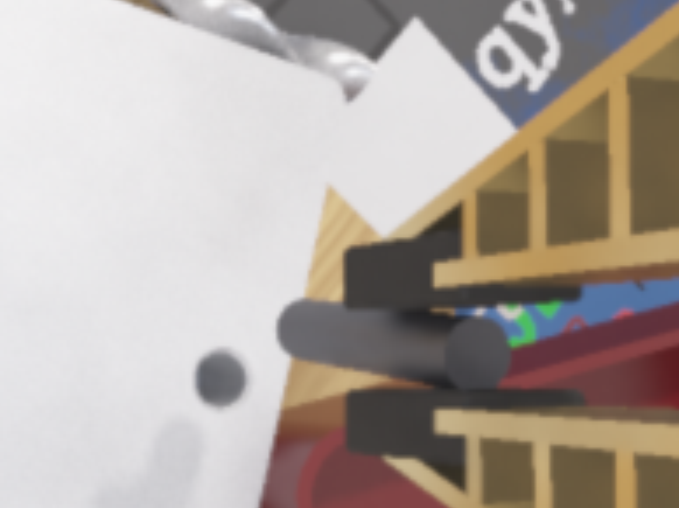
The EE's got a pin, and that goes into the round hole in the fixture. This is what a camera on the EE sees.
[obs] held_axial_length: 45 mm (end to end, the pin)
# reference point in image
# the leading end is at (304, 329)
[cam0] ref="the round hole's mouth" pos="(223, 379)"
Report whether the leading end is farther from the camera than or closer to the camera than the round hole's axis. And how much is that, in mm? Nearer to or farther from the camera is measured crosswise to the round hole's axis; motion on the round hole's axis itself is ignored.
closer, 1 mm
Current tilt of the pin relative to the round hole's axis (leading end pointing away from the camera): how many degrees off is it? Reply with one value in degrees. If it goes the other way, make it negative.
0.5
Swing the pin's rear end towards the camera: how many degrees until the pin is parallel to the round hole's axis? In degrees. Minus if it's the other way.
-0.5
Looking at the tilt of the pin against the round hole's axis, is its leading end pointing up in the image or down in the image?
up
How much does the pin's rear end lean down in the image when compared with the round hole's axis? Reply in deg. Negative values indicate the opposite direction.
4.9
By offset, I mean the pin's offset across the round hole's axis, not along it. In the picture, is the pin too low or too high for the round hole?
It's too high in the picture.
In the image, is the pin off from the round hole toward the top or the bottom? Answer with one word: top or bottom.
top
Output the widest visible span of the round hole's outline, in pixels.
55 px
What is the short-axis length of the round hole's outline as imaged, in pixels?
51 px
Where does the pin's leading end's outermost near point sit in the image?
(275, 329)
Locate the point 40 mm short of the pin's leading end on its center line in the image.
(455, 351)
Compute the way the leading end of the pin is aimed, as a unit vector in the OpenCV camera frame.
[-0.43, -0.06, 0.90]
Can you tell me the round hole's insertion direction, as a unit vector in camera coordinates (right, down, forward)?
[-0.44, 0.02, 0.90]
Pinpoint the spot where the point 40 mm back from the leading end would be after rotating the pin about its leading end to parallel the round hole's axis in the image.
(458, 321)
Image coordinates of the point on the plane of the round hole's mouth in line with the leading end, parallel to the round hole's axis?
(215, 333)
